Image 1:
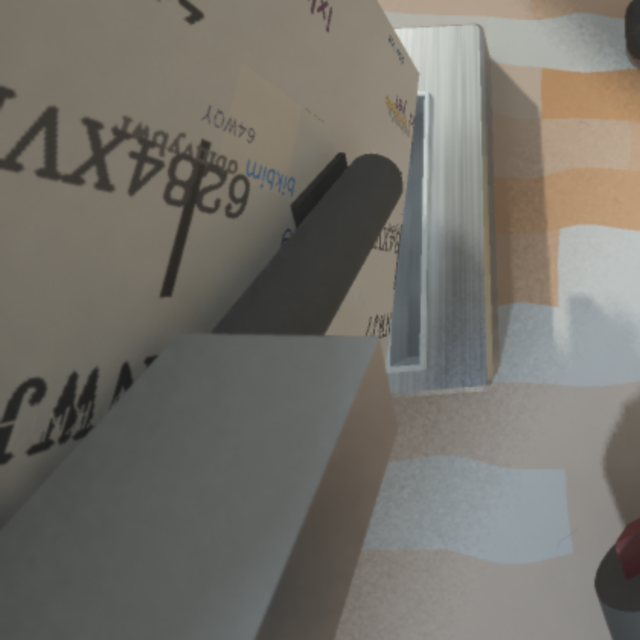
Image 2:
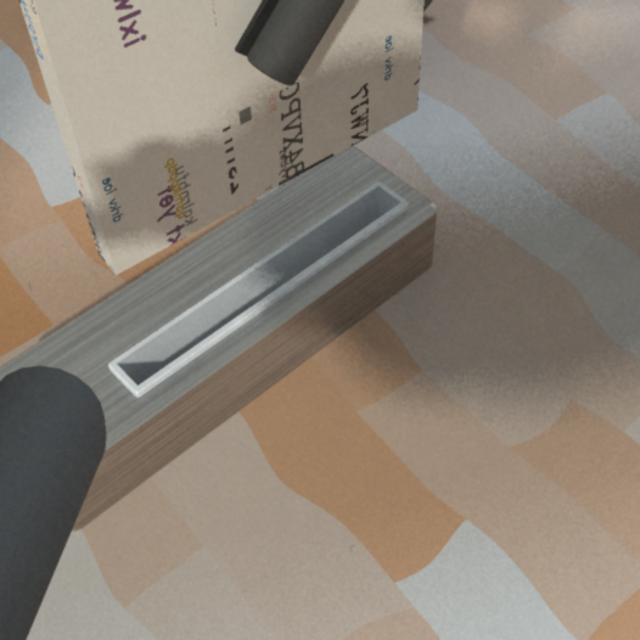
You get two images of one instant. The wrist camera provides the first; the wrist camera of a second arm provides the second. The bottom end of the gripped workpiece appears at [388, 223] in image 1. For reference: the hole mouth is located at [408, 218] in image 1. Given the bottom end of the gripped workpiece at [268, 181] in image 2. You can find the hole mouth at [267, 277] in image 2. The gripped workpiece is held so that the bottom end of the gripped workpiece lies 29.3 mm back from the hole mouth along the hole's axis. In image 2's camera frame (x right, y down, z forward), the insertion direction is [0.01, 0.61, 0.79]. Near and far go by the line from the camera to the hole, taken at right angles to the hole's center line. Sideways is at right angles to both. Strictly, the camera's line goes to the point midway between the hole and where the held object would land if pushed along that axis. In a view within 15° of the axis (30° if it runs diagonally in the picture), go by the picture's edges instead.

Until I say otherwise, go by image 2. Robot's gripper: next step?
Twist the gripped workpiece 5 degrees anticlockwise, as seen from its rear end. Move the gripped workpiece 2.8 mm to the left and 5.5 mm nearer to the camera. Then slide it straight in.

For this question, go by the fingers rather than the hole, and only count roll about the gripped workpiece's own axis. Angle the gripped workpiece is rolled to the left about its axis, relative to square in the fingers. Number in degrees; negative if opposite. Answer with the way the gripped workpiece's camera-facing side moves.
0

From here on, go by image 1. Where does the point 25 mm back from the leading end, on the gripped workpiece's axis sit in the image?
[352, 208]

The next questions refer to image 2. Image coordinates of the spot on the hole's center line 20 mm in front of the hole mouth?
[261, 225]

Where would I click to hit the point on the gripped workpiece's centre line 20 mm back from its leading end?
[261, 116]

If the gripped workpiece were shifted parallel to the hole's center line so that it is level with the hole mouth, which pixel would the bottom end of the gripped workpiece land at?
[276, 261]

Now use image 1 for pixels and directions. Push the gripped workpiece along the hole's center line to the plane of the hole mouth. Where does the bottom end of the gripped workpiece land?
[417, 234]
